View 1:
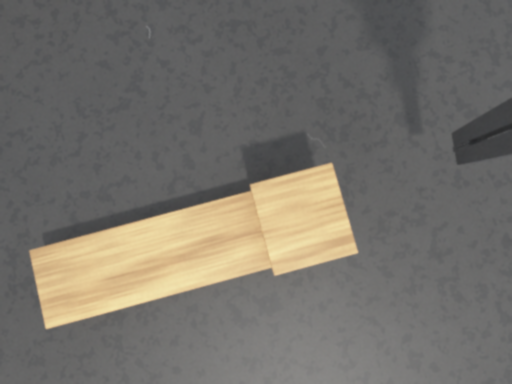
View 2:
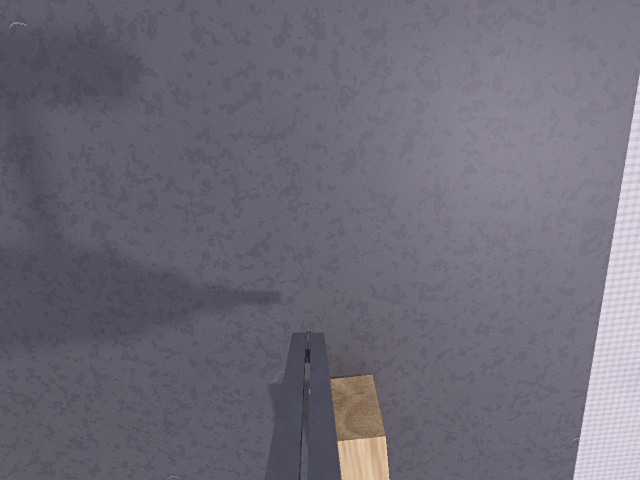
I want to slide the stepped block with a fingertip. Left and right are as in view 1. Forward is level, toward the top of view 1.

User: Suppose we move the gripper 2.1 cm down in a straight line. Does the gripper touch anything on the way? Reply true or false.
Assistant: false
